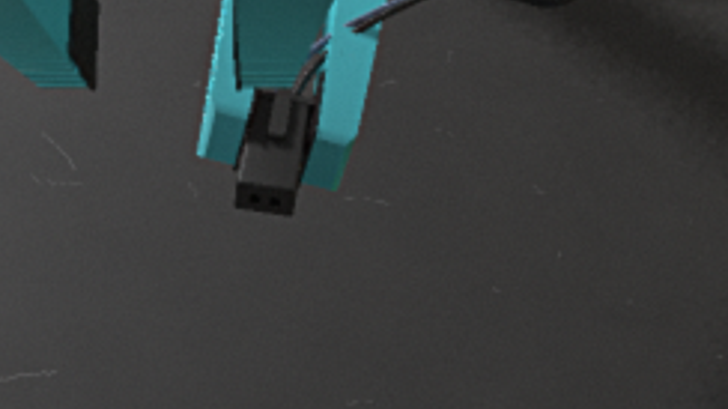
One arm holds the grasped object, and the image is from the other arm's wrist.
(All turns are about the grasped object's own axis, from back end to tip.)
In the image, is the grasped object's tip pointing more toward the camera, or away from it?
toward
